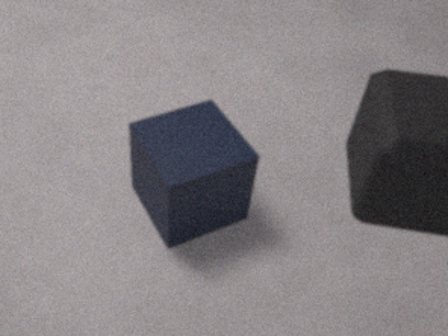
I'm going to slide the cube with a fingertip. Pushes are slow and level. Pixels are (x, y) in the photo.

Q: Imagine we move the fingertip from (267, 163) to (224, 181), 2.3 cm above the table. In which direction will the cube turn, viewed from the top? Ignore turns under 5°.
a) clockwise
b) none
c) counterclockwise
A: a
